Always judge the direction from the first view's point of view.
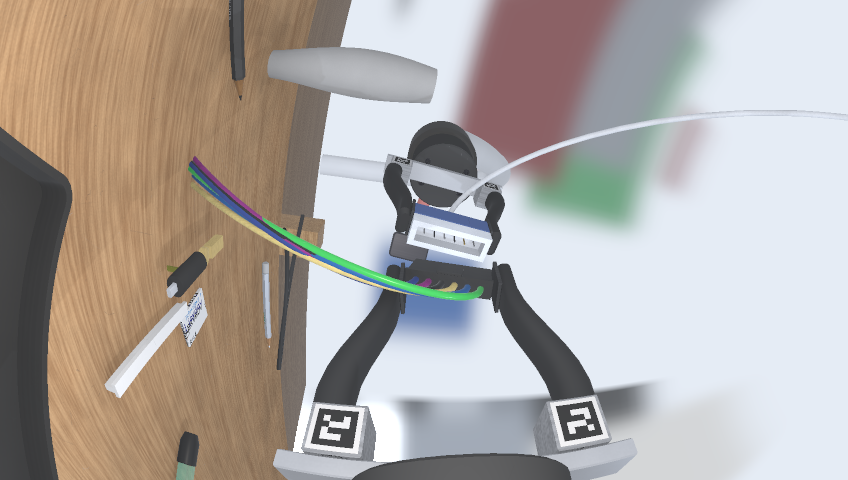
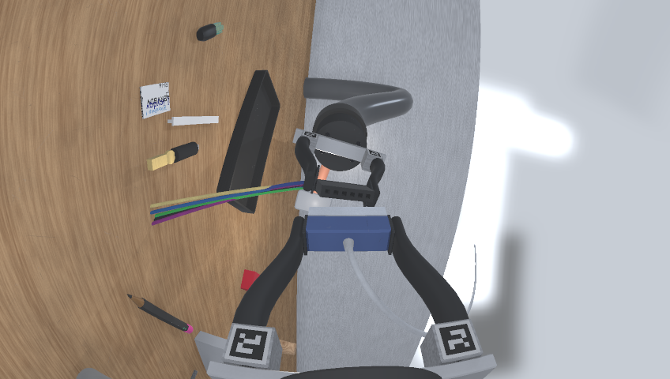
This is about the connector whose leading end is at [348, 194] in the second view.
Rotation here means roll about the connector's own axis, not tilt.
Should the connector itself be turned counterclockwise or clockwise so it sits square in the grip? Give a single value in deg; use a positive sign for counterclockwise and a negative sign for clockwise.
6
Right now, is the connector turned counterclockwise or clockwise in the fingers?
Clockwise
